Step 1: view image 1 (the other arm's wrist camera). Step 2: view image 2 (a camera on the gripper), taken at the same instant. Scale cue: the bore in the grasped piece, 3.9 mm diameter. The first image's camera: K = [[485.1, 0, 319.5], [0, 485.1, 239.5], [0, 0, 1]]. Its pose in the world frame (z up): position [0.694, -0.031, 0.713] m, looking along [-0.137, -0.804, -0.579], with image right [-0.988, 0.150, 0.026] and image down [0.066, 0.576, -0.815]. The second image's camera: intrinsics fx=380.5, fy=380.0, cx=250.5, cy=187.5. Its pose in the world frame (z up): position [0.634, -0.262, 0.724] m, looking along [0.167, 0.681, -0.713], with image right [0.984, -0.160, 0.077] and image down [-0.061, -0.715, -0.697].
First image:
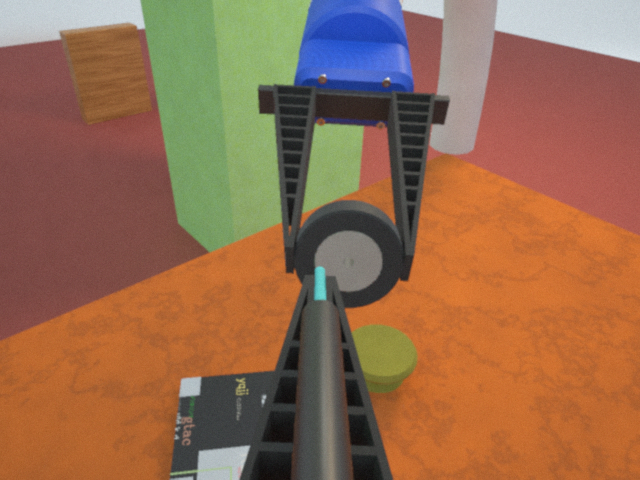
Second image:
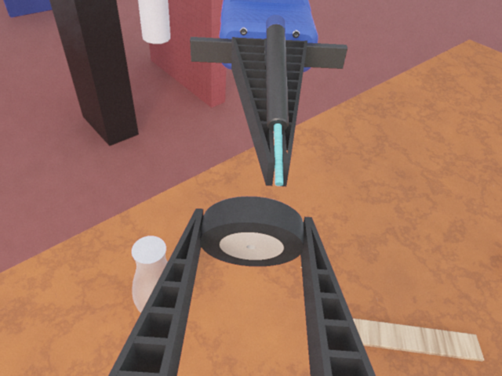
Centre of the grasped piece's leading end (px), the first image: (348, 262)
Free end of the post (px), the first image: (319, 271)
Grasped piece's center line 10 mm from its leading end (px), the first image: (348, 250)
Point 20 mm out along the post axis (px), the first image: (319, 250)
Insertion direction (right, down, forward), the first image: [0.00, 0.33, -0.95]
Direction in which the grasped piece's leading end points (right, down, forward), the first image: [-0.05, 0.41, -0.91]
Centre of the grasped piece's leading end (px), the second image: (253, 221)
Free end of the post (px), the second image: (279, 184)
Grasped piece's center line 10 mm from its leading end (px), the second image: (251, 244)
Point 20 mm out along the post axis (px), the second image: (280, 228)
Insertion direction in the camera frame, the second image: [0.01, -0.88, 0.47]
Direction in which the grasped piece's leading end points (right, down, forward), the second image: [0.06, -0.83, 0.55]
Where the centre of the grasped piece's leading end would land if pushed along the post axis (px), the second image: (253, 186)
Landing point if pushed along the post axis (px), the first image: (351, 280)
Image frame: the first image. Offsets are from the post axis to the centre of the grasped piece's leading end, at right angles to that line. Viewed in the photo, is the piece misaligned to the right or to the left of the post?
Right
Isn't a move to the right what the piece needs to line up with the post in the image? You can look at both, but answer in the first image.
No
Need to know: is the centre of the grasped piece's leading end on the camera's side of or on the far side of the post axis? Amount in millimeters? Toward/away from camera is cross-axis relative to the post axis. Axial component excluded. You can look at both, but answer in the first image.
Far side, 4.2 mm
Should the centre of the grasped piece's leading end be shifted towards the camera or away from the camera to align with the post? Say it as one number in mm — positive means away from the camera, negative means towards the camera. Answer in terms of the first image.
-4.2
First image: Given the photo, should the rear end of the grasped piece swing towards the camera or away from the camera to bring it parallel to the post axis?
Away
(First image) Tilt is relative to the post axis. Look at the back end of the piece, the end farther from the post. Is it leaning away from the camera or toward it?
Toward it
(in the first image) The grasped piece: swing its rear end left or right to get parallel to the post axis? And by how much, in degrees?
Left, 3 deg
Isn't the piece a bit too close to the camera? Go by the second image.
No
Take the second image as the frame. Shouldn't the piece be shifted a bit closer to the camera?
Yes
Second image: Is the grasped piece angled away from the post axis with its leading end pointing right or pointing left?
Right
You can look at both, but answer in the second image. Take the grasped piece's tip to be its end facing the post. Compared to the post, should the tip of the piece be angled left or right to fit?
Left.
